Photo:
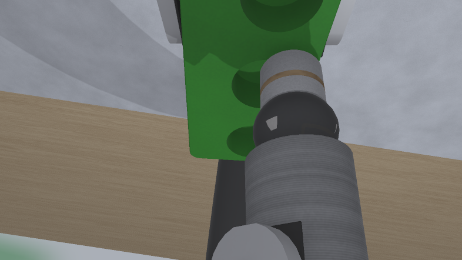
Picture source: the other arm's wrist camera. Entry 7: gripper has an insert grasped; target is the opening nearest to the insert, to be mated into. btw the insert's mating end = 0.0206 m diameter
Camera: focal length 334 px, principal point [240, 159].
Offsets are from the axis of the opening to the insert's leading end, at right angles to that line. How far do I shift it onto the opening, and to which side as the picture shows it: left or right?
9.4 mm to the left
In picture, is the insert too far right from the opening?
Yes
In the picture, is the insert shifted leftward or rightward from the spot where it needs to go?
It's shifted rightward.
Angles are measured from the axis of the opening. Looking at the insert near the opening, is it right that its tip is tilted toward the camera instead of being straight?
Yes
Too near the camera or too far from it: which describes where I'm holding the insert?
Too near the camera.
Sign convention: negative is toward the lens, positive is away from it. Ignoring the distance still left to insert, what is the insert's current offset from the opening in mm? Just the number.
-6.9
